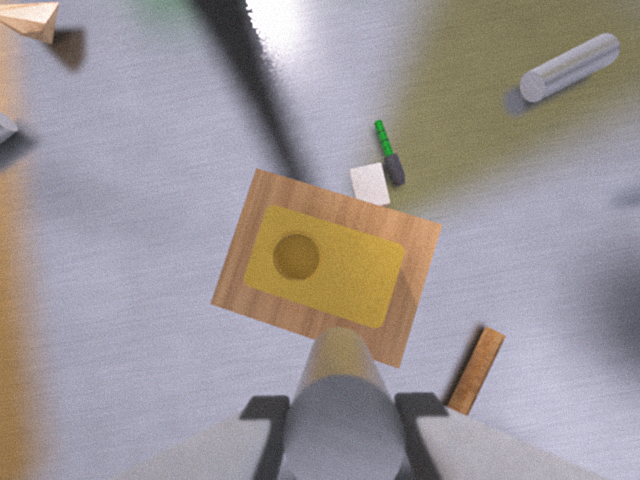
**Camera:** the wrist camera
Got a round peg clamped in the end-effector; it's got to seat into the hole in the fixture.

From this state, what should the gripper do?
Swing the round peg's rear end 3° down in the image, pivoting on its leading end. Shift the round peg 0.0210 m left and 0.0381 m up in the image. Then guide it straight in.
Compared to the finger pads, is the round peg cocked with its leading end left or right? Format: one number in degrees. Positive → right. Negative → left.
0
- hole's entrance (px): (295, 257)
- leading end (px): (339, 357)
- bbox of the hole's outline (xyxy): [272, 233, 319, 281]
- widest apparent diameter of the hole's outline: 48 px
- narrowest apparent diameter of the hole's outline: 47 px
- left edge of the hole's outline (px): (272, 257)
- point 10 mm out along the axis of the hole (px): (292, 256)
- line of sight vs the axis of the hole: 8°
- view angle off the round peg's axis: 14°
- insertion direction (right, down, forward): [0.05, 0.07, 1.00]
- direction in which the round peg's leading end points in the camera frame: [0.05, 0.13, 0.99]
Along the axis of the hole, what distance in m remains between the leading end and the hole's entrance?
Can't tell exactly when looking along the axis: probably 0.0270 to 0.0430 m. A side view would help.
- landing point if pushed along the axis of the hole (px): (338, 336)
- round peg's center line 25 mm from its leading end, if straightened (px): (340, 384)
